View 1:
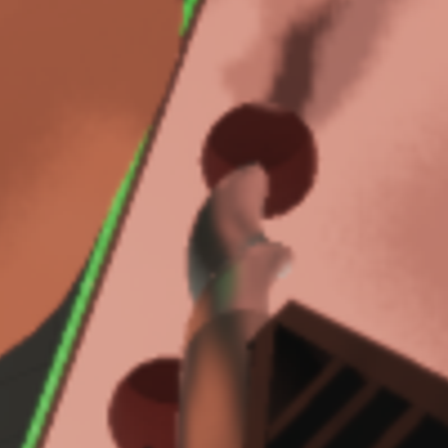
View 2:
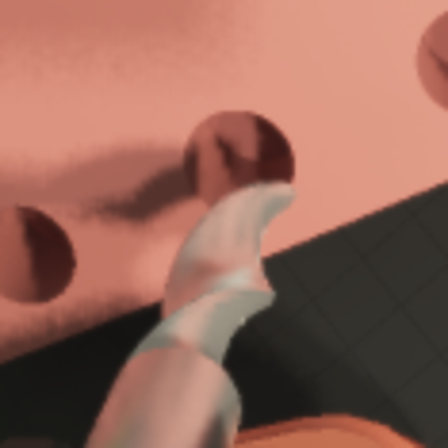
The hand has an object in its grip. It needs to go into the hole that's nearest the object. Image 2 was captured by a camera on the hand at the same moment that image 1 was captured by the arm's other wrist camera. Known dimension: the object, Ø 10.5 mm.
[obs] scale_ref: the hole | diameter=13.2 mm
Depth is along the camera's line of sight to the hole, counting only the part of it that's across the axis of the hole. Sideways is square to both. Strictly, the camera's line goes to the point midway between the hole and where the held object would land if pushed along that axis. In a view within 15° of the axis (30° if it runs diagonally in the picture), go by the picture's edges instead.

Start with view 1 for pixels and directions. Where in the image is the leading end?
(238, 210)
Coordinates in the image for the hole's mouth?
(259, 160)
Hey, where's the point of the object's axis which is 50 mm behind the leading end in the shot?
(245, 400)
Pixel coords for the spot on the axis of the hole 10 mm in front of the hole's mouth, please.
(261, 186)
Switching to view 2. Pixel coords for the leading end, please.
(251, 204)
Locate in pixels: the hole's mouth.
(238, 164)
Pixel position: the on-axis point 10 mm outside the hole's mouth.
(225, 195)
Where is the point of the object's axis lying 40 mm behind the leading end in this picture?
(186, 378)
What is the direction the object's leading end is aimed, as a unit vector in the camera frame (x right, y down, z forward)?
[0.02, -0.22, 0.97]
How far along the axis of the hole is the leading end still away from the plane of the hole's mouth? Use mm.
12 mm
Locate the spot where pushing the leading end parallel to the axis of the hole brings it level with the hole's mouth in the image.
(265, 168)
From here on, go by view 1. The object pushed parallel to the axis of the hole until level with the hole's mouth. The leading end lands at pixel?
(236, 178)
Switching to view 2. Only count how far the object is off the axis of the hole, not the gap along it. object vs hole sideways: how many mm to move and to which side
3 mm, left
